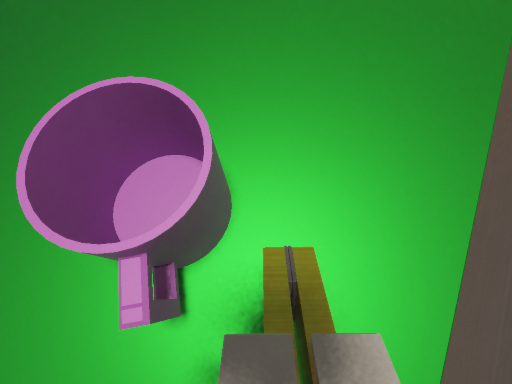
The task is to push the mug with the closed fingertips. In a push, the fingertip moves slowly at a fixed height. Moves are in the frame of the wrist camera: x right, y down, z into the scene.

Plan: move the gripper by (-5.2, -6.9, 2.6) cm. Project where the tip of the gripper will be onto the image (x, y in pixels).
(181, 118)

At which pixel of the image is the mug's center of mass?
(154, 200)

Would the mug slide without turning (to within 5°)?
No
